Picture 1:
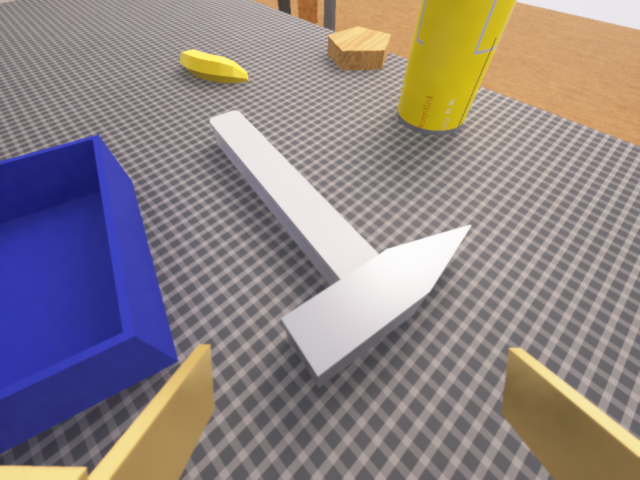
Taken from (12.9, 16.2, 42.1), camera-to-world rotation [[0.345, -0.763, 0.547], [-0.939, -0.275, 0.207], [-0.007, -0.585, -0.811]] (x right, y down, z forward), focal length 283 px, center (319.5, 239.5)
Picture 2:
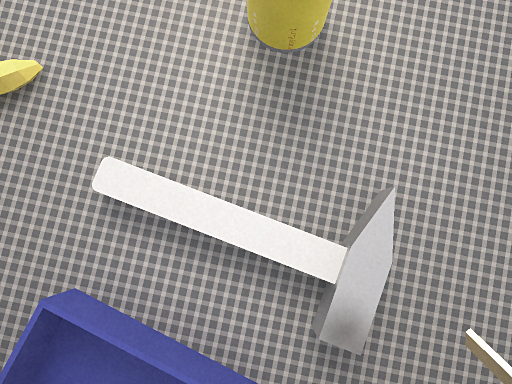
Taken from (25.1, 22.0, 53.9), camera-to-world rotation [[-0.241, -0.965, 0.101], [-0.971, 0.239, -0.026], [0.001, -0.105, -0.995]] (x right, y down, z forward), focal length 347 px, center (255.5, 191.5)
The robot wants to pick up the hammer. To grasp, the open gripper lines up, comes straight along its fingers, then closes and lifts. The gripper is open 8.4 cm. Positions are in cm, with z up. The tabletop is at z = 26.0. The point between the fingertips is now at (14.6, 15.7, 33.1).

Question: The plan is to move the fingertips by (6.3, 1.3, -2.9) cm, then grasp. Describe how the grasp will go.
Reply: The fingers miss it, and close on air.

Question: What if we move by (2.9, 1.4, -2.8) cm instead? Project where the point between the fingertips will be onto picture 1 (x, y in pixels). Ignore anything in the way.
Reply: (338, 310)

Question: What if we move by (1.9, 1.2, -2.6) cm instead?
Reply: (334, 331)
